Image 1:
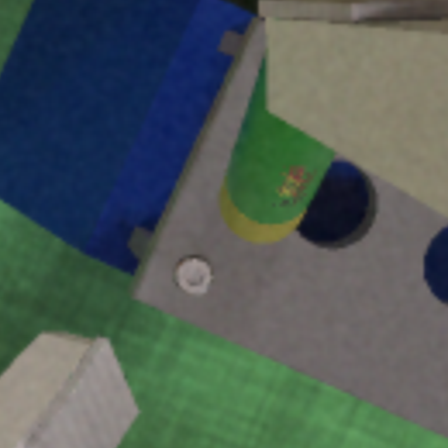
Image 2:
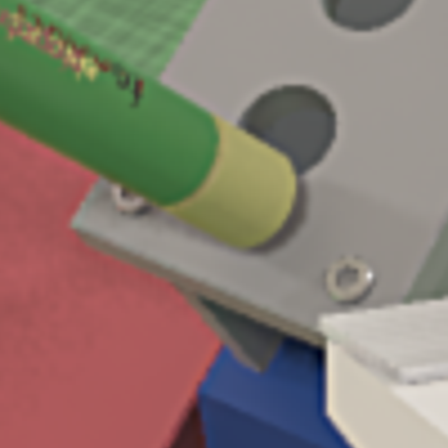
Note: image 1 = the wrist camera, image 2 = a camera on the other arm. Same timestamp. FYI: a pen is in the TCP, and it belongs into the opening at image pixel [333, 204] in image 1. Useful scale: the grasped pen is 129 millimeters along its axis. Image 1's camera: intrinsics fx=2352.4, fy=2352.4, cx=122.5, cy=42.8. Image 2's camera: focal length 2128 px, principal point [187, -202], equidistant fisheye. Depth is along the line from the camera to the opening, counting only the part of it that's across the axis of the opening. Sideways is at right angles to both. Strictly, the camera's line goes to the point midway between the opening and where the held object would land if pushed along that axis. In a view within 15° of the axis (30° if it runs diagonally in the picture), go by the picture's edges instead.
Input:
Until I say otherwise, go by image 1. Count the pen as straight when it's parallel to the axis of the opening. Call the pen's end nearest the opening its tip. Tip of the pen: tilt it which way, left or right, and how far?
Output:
4° to the left

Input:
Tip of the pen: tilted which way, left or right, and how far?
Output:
4° to the right

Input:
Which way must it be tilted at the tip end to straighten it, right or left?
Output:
left

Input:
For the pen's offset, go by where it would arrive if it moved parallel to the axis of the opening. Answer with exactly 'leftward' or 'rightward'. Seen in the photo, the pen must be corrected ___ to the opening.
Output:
rightward

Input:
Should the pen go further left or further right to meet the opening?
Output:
right

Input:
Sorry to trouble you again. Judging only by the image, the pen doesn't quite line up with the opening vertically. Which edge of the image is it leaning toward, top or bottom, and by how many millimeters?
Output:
Top, 0.7 mm

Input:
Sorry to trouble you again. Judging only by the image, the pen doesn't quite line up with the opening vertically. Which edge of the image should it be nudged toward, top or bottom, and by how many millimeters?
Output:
Bottom, 0.7 mm

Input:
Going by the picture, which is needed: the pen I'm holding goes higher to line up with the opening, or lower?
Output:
lower

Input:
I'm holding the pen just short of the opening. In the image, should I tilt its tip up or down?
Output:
Up

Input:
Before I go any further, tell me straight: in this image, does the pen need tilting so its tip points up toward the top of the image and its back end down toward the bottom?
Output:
Yes

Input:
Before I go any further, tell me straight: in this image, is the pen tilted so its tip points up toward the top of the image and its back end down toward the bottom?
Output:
No
